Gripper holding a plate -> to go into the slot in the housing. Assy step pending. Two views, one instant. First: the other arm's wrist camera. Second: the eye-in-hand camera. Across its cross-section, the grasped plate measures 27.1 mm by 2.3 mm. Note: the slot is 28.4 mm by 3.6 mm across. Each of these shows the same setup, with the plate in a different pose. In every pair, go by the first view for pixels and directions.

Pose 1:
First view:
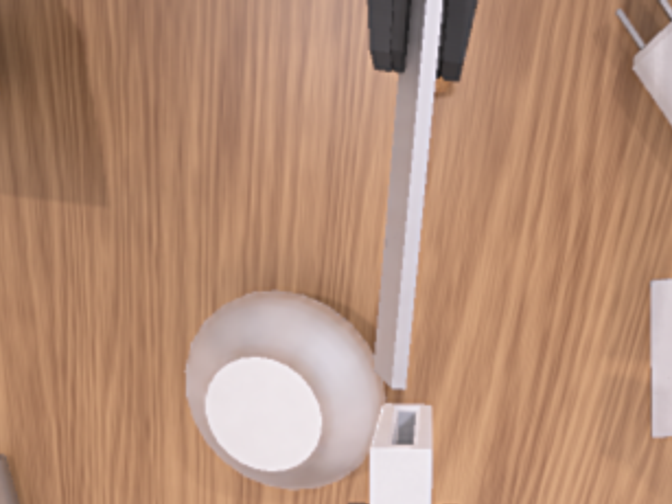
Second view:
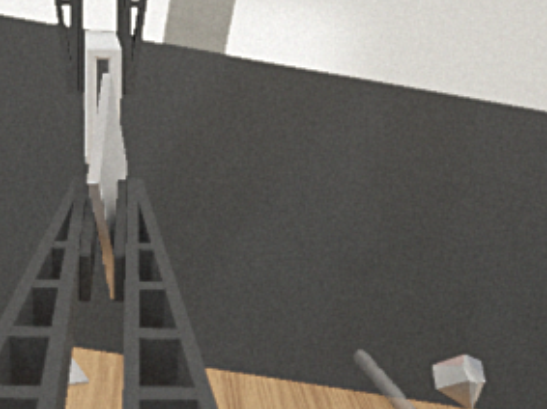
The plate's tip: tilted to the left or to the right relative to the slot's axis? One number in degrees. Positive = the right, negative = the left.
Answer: -5
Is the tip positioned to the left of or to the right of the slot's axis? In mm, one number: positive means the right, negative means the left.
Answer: -3.1
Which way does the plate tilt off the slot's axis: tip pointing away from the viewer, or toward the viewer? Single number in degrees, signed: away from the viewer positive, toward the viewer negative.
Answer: -5
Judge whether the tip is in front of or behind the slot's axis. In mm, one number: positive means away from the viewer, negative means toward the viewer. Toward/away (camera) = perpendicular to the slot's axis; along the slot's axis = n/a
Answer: 1.3
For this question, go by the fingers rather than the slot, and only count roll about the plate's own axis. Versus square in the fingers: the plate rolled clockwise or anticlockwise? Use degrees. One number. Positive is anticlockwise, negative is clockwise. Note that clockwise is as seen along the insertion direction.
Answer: 10

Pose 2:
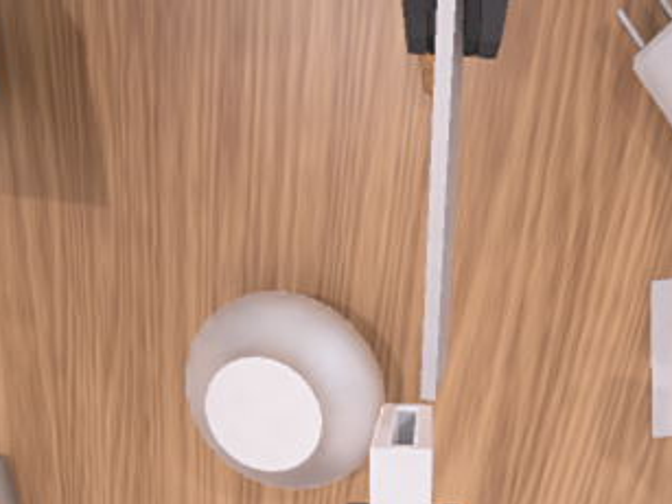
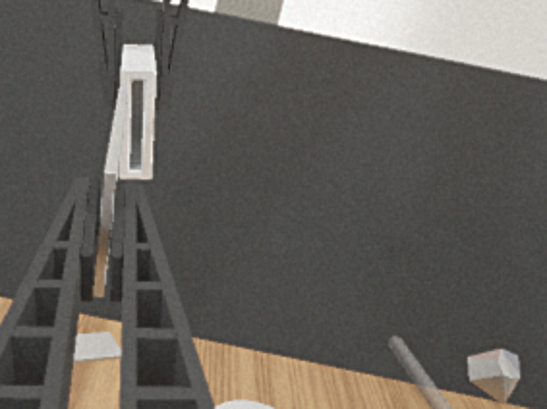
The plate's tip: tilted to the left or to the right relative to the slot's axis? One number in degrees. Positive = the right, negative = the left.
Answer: -1
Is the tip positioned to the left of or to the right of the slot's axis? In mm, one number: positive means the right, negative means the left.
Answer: 5.2
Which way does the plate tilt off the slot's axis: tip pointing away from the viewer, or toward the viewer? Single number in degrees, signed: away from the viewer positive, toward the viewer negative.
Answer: 4
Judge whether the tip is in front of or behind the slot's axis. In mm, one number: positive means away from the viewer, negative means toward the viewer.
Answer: -1.3
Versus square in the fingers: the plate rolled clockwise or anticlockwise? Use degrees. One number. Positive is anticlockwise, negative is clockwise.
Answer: -5

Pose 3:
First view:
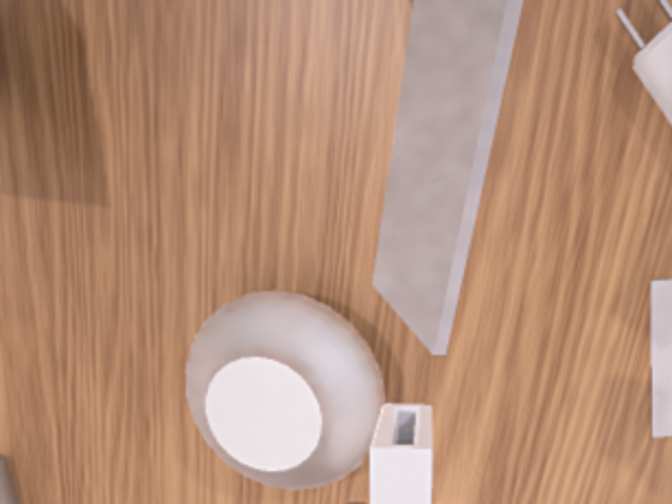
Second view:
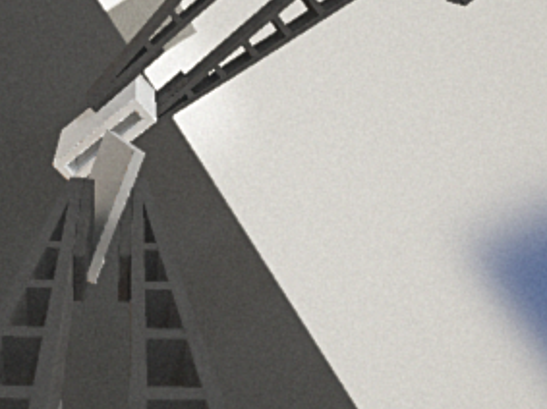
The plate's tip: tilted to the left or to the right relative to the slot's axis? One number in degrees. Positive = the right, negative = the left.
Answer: -9
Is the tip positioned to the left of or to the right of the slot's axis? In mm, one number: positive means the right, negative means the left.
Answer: 0.0
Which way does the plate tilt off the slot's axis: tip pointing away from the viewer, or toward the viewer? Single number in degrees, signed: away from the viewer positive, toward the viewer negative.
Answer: 18
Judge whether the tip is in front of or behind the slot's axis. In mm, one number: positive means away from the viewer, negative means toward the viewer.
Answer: 2.9
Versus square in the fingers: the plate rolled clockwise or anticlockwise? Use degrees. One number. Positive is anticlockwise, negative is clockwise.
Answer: -19

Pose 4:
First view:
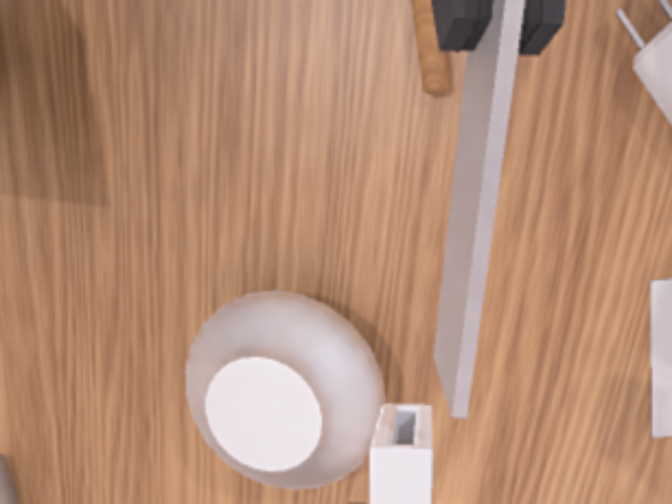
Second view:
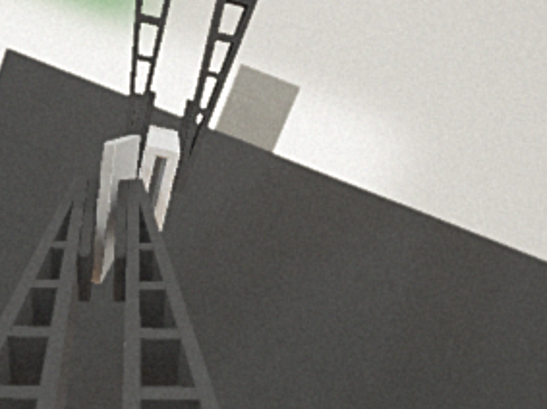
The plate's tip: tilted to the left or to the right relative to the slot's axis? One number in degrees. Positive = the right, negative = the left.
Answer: -5
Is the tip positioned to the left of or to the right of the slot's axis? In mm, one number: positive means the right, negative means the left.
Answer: 7.4
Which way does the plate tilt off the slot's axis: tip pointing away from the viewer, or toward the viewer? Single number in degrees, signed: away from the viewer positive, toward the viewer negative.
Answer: 10
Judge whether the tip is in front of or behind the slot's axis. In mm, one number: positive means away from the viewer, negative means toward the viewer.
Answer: -7.4
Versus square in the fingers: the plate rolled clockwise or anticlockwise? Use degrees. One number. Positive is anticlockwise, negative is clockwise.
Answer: -5

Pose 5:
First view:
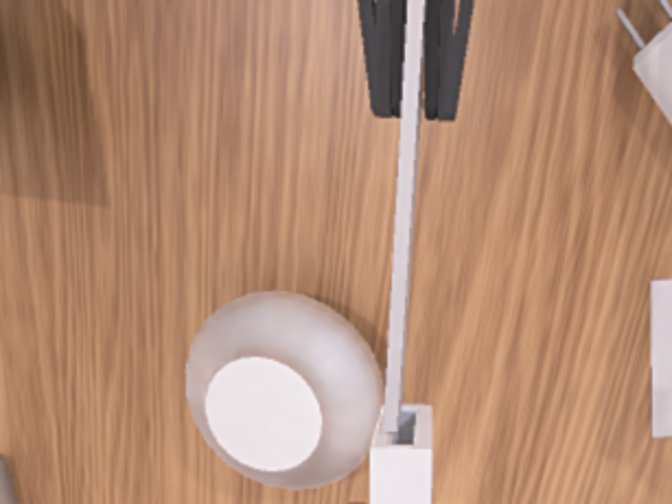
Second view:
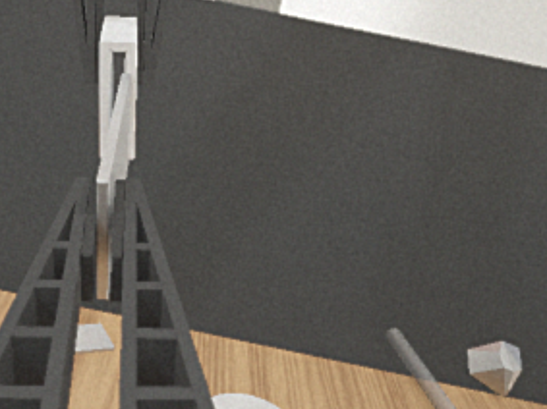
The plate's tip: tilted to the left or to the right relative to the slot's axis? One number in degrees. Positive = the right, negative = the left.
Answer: -3
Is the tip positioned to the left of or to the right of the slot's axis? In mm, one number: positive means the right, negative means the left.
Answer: -2.1
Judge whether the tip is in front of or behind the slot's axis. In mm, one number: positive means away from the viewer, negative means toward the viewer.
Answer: 4.9
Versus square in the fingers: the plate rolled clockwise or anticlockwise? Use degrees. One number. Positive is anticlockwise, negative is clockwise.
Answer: 0
